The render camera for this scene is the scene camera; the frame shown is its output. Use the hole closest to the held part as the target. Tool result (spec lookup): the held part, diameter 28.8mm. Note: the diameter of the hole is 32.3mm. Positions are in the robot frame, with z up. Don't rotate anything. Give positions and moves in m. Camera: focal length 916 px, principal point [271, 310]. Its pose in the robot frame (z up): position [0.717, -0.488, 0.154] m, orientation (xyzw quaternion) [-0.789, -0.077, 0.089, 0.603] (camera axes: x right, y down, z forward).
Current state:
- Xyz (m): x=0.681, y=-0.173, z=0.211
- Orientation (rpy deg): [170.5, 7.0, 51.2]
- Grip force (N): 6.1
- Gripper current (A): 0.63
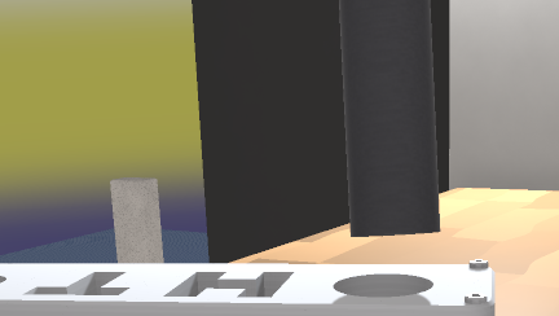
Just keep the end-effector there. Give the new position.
x=0.681, y=-0.173, z=0.211
